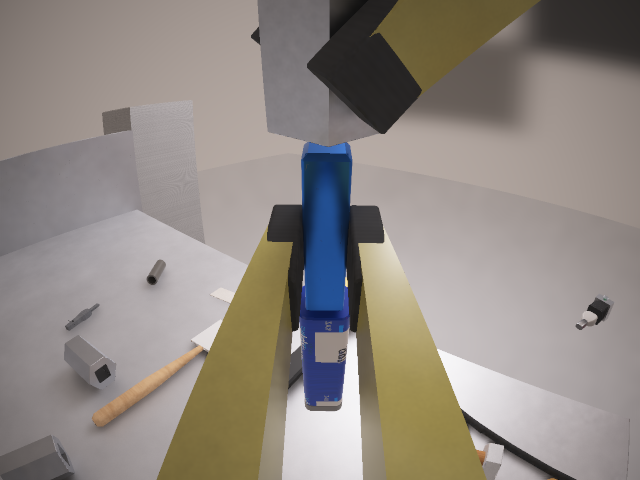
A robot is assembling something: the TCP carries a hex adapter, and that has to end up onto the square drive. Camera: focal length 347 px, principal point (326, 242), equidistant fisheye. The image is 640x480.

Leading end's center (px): (327, 117)
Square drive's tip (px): (326, 146)
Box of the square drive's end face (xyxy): [305, 139, 348, 154]
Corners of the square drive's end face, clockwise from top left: (307, 139), (346, 140), (348, 154), (305, 153)
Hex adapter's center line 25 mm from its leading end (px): (327, 16)
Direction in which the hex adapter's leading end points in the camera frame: [0.00, 0.72, 0.70]
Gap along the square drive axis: 8 mm
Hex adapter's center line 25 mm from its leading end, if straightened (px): (328, 15)
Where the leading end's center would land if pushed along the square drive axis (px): (326, 149)
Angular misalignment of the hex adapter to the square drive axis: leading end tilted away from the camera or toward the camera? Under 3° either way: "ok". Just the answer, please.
Away
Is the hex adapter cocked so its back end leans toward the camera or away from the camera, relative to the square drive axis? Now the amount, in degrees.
Toward, 8°
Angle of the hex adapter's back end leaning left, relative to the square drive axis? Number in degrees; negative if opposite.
1
